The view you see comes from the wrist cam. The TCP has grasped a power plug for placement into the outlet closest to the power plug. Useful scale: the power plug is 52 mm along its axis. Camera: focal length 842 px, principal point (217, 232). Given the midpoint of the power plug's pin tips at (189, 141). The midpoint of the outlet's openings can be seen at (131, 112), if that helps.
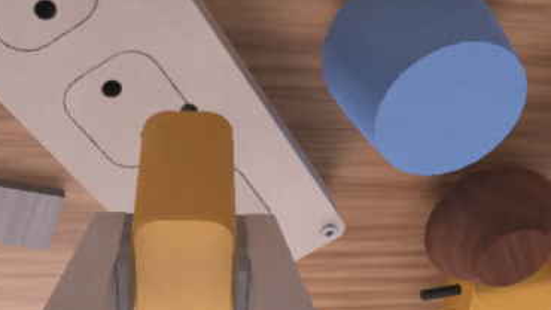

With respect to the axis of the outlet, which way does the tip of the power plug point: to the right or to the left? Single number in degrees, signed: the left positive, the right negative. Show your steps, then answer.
Tip at (189, 141)
50 mm back along its center line: (184, 284)
If it were straight, that would be at (229, 282)
The difference has a component of 44.7 px to the left
At about 4.82 px/mm, that's 44.7 / 4.82 = 9.3 mm
Its back end leans asin(9.3 / 50) = 11° that way, so its tip points to the right
Answer: -11

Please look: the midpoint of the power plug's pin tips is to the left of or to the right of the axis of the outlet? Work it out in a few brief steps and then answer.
Tip at (189, 141), outlet at (131, 112)
Gap along the axis ≈ 25.6 mm
Pushed straight in, it lands at (173, 86)
Its miss has a component of 46.5 px to the right
Scale that way ≈ 3.65 px/mm
Offset = 46.5 / 3.65 = 12.7 mm
Answer: right

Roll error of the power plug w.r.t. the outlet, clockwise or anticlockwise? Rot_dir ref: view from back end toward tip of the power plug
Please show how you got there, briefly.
Across its tip, its midline runs from (180, 141) to (197, 141)
Matched to the outlet, that would run from (181, 145) to (196, 138)
So it's rolled about 32° clockwise
Answer: clockwise

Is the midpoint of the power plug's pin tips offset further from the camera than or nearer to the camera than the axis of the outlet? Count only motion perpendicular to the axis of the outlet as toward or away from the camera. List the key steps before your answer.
Tip at (189, 141), outlet at (131, 112)
Gap along the axis ≈ 25.6 mm
Pushed straight in, it lands at (173, 86)
Its miss has a component of 15.2 px nearer to the camera
Scale that way ≈ 3.07 px/mm
Offset = 15.2 / 3.07 = 5.0 mm
Answer: nearer

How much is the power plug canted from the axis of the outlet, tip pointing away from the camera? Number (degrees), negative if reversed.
2

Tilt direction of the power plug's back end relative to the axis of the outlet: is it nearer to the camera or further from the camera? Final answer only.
nearer
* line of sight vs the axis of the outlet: 34°
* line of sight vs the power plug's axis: 36°
